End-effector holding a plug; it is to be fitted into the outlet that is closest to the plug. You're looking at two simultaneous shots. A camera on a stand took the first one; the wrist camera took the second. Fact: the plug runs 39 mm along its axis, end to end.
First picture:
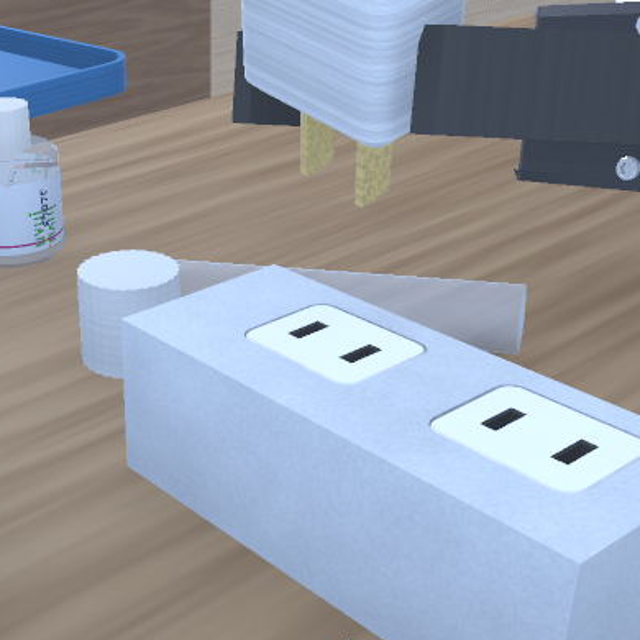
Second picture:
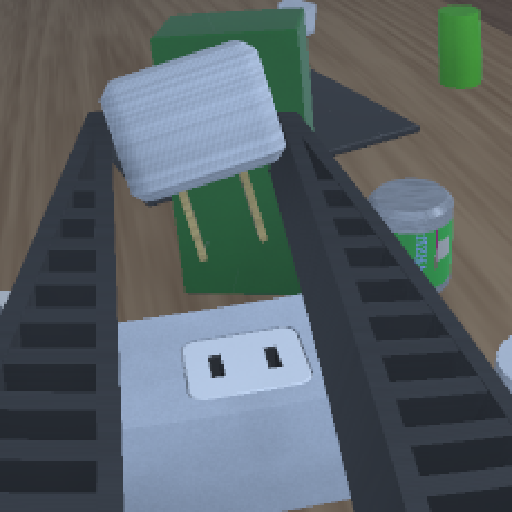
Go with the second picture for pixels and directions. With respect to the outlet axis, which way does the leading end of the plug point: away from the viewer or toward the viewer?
Toward

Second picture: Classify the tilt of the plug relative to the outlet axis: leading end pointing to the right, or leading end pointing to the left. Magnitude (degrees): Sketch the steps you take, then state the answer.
Leading end at (233, 247)
30 mm back along its center line: (188, 107)
If it were straight, that would be at (218, 109)
The difference has a component of 30.0 px to the left
At about 5.19 px/mm, that's 30.0 / 5.19 = 5.8 mm
Its top leans asin(5.8 / 30) = 11° that way, so its leading end points to the right
=> 11° right

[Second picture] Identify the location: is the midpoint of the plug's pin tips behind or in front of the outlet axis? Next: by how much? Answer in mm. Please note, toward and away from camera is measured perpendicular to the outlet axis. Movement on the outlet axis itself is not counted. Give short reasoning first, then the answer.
The second picture: leading end at (233, 247), outlet at (244, 361)
The first picture: leading end at (344, 183), outlet at (333, 341)
Let g be the gap along the axis, d the offset away from the second picture's camera, and s the offset to the right in the second picture
s ≈ -0.3 mm
In the second picture it looks 23.2 mm out along the axis: 0.79 g + 0.61 d = 23.2
In the first picture it looks 26.3 mm out along the axis: 0.9 g - 0.29 d + 0.33 s = 26.3
Solving: g = 29.3 mm, d = 0.0 mm
=> 0.0 mm

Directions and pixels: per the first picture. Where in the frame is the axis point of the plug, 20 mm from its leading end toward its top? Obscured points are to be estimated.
(346, 75)

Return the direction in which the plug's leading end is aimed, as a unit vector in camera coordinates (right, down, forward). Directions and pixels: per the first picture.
[0.12, 0.71, 0.70]

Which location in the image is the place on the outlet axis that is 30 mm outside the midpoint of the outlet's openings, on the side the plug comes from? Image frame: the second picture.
(234, 244)

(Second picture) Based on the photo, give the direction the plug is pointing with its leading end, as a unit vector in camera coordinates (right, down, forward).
[0.32, 0.93, 0.15]

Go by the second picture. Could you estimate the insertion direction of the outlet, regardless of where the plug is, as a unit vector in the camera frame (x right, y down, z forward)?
[0.16, 0.91, 0.39]

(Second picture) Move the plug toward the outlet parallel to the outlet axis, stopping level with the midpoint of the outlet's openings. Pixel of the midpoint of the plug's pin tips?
(243, 361)

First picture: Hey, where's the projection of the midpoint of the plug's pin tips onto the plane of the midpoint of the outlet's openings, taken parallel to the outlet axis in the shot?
(334, 341)
